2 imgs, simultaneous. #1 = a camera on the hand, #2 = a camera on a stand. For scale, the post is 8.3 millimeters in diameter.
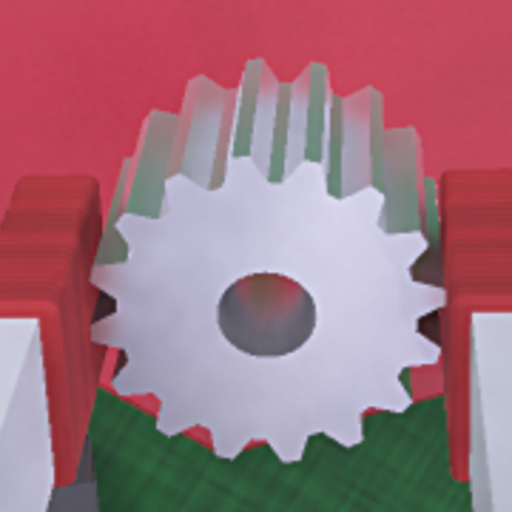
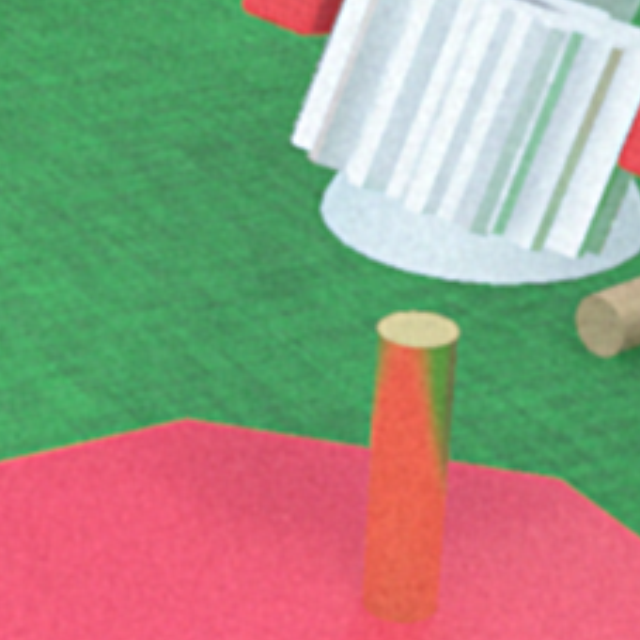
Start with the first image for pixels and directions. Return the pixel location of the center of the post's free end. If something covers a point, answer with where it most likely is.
x=300, y=249
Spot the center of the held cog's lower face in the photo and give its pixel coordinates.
x=278, y=202
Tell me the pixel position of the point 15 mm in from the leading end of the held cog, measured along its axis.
x=270, y=283
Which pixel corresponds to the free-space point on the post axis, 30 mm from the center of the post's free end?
x=352, y=320
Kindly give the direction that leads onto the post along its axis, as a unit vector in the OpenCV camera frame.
[-0.21, -0.06, 0.98]
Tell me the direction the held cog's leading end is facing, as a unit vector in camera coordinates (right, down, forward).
[0.00, -0.37, 0.93]
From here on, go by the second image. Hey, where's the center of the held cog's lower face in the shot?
x=445, y=191
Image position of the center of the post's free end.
x=418, y=329
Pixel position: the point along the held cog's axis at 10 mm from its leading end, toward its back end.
x=483, y=96
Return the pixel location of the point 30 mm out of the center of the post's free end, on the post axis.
x=436, y=59
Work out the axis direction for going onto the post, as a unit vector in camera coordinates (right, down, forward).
[0.01, 0.90, 0.43]
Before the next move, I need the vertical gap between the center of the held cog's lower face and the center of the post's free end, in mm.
20.6
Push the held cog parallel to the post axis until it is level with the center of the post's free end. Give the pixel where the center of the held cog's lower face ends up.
x=431, y=379
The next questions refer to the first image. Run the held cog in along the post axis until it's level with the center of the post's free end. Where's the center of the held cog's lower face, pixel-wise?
x=249, y=166
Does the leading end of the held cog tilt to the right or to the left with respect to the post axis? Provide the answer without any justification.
Right
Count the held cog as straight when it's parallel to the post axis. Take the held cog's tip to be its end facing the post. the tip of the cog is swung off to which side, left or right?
right
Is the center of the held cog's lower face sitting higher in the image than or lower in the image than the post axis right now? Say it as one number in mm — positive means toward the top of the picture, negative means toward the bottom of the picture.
9.8
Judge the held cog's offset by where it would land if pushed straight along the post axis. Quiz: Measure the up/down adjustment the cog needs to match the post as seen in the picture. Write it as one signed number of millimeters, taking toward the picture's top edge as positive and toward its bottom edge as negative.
-9.8 mm
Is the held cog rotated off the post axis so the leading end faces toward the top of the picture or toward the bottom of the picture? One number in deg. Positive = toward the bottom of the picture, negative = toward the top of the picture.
-18
